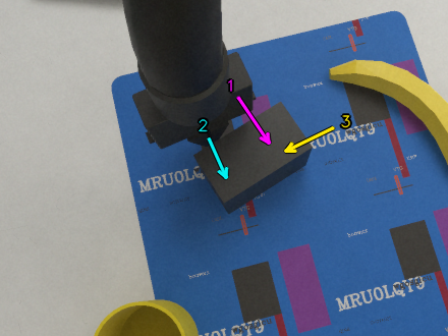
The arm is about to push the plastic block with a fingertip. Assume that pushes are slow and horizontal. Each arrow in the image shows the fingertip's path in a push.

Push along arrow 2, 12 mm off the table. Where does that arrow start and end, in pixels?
From (209, 139) to (226, 177)

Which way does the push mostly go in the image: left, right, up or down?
down

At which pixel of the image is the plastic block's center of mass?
(253, 160)

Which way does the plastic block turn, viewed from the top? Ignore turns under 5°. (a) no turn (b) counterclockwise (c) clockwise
b
